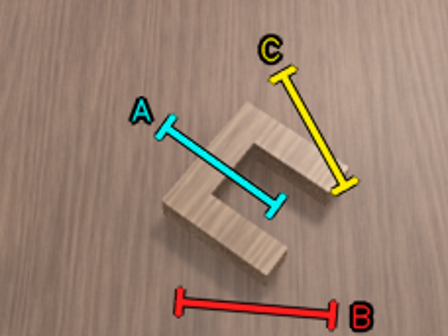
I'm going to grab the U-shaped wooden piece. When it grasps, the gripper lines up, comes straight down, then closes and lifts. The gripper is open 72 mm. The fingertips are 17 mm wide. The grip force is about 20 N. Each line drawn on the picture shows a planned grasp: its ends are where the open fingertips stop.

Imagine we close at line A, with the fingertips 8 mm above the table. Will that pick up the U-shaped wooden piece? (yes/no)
yes
